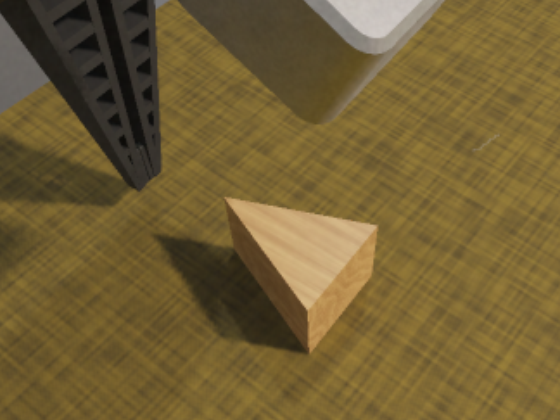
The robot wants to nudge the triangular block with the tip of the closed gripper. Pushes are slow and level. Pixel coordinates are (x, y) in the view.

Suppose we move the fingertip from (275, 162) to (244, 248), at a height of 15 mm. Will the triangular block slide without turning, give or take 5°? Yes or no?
No
